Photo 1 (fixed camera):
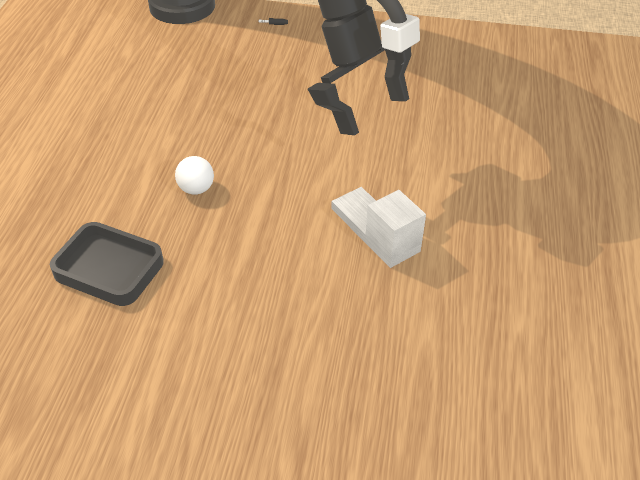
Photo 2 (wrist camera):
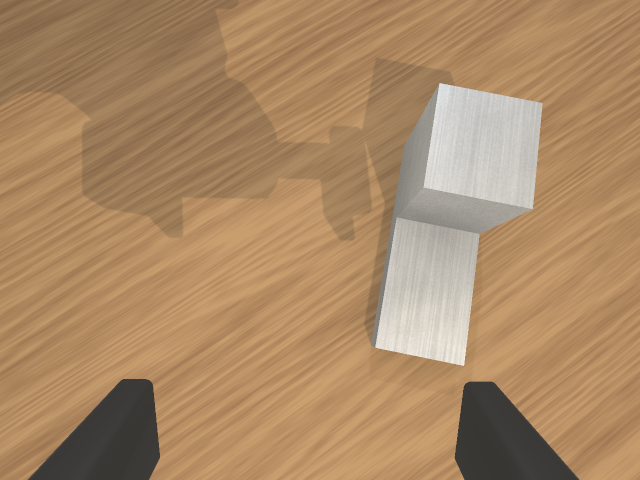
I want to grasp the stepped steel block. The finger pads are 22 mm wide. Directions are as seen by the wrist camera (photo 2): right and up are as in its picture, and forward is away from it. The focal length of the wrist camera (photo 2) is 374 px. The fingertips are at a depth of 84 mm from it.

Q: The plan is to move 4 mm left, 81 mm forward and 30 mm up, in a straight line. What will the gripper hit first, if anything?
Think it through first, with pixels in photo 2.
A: Path of the gripper's tip: [309, 422] to [306, 264]
Height above the table: 83 mm to 9 mm
After 79 mm, a finger hits the stepped steel block at [388, 296].
Answer: The stepped steel block

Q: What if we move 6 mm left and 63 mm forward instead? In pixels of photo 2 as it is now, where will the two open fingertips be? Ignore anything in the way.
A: [212, 343] and [385, 345]

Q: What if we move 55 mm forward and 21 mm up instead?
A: [221, 292] and [404, 294]

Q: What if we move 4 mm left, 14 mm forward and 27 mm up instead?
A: [165, 292] and [424, 295]
